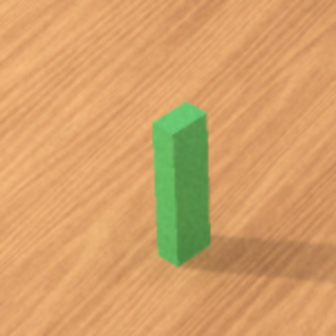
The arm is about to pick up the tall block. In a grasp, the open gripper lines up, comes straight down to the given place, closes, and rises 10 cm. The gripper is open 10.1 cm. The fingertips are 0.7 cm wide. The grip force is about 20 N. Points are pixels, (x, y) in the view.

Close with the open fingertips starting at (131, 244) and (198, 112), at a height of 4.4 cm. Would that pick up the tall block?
No
